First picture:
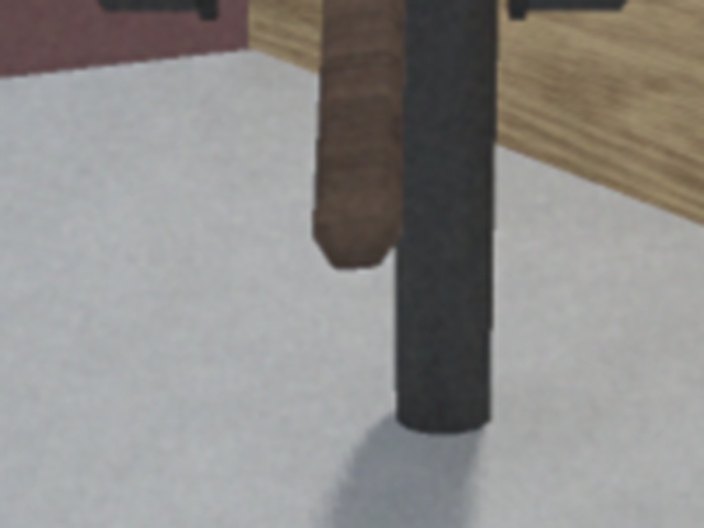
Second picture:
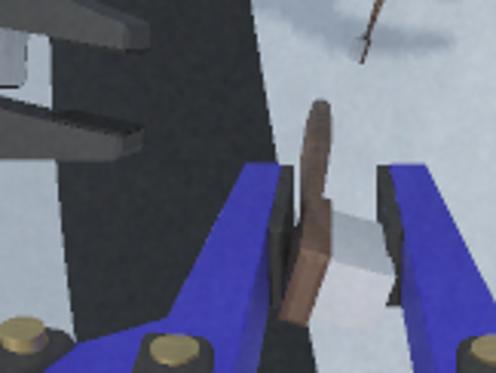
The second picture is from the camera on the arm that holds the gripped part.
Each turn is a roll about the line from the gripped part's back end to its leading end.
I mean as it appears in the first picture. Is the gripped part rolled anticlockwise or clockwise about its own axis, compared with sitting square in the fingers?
Anticlockwise
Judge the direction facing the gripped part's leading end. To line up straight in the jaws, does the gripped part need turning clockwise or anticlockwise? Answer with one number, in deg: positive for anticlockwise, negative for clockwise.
-17
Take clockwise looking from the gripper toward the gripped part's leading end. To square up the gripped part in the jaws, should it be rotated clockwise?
No
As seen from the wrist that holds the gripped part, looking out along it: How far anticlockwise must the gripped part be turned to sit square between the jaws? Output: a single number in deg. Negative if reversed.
17
